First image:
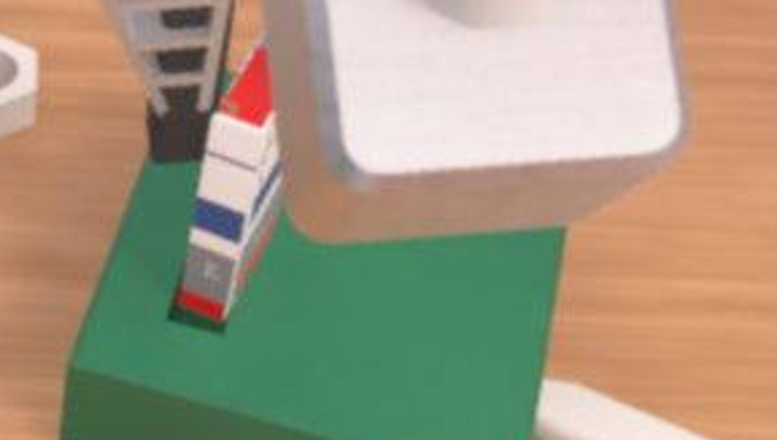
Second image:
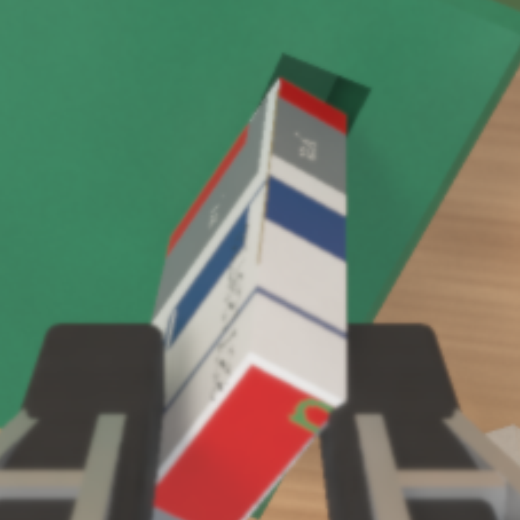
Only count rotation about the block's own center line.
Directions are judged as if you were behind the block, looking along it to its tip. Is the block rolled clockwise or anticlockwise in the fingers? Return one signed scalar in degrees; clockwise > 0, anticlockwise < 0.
31
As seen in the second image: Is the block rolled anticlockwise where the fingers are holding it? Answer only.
No
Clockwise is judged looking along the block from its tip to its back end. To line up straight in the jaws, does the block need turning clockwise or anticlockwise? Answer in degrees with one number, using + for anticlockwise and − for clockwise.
-31
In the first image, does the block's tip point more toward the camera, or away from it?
Away
